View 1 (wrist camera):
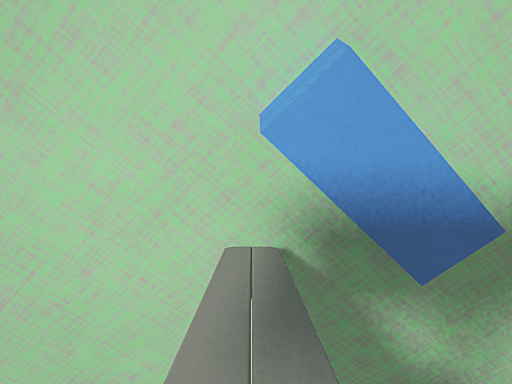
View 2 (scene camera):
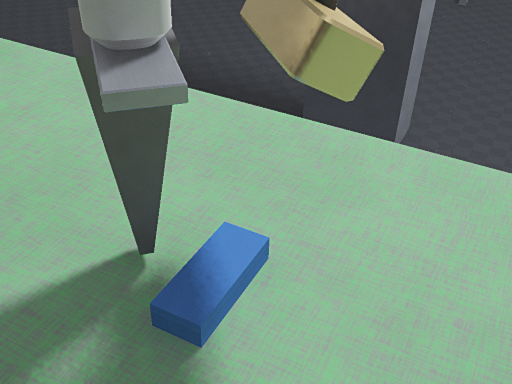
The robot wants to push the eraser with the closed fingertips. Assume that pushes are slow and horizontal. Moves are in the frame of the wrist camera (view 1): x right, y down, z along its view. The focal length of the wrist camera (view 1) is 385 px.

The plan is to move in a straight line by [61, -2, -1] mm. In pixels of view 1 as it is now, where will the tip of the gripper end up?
[487, 245]

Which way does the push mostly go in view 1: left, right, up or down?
right

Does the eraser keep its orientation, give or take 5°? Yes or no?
No
